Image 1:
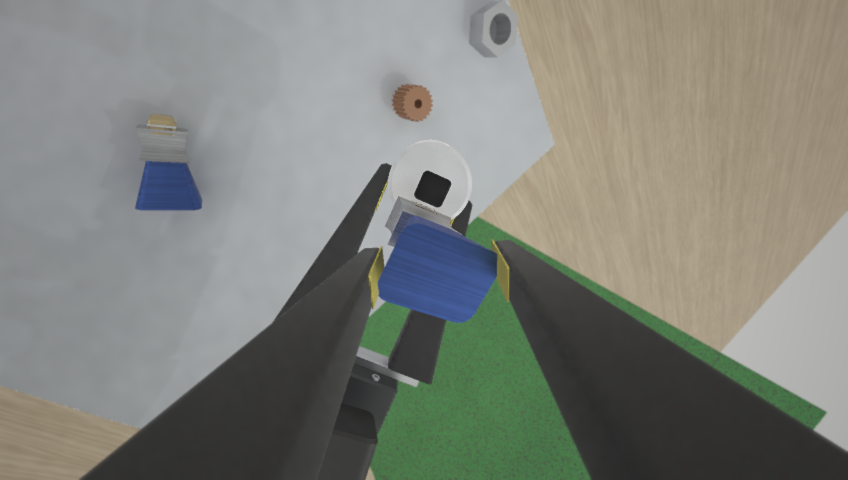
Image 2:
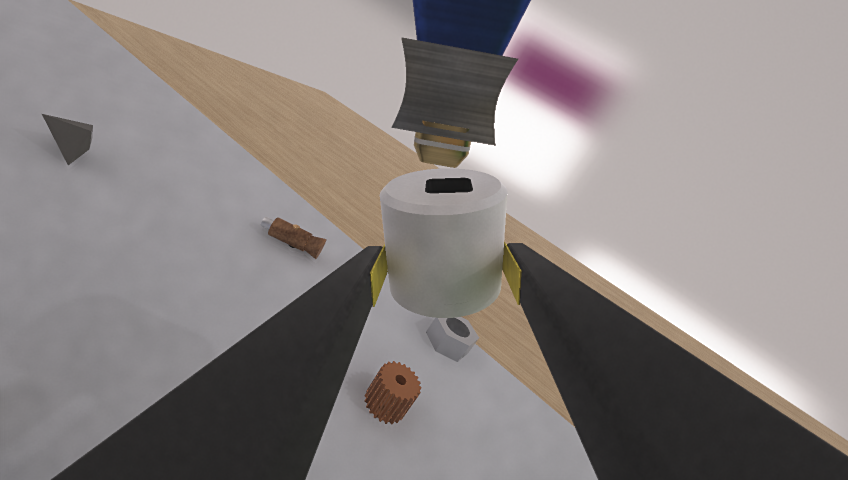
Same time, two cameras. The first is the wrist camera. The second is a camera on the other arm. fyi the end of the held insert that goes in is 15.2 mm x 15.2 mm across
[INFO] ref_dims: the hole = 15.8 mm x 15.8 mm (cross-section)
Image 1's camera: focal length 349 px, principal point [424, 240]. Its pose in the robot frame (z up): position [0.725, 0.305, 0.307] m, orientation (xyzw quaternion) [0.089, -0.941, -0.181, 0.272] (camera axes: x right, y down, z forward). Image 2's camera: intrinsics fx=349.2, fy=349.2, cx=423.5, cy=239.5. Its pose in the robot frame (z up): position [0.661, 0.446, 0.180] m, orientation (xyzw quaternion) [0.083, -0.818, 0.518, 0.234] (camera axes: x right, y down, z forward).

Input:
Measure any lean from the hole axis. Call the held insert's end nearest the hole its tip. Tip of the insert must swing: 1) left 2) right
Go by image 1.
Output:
2
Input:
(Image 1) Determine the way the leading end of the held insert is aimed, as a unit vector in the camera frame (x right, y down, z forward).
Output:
[-0.15, -0.40, 0.90]
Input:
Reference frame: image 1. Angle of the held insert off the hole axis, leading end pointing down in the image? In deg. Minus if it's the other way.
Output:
-7
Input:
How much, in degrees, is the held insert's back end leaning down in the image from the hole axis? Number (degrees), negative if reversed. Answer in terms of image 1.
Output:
7
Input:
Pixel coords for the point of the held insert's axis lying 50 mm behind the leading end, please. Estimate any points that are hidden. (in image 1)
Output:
[434, 262]
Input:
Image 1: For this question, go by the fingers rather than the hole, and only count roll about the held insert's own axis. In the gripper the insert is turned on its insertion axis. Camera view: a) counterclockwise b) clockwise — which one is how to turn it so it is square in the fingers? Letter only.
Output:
a
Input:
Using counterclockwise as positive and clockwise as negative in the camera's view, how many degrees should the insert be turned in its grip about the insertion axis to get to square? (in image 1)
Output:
+29°
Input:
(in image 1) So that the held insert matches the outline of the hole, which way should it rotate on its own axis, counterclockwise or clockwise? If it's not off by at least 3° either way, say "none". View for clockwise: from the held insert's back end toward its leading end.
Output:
none
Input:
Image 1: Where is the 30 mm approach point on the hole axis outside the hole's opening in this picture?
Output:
[433, 200]
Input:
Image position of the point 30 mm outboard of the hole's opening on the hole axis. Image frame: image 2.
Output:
[447, 89]
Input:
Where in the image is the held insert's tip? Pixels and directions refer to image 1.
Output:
[415, 215]
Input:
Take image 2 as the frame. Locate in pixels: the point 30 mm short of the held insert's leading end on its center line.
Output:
[460, 42]
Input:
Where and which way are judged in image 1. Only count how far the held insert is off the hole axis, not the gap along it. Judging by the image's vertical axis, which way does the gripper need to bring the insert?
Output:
Up
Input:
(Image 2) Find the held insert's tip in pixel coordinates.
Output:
[438, 159]
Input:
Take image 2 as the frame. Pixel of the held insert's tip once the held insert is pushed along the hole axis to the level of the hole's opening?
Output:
[439, 199]
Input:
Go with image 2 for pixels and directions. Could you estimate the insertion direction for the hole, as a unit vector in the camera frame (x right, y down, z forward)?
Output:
[0.05, 0.89, 0.46]
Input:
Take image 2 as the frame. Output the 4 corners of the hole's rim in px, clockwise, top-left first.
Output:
[426, 178], [470, 177], [473, 192], [424, 193]
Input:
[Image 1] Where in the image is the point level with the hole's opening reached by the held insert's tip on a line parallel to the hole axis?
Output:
[416, 210]
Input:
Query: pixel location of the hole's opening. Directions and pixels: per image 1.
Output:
[432, 189]
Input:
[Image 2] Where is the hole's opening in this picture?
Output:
[448, 185]
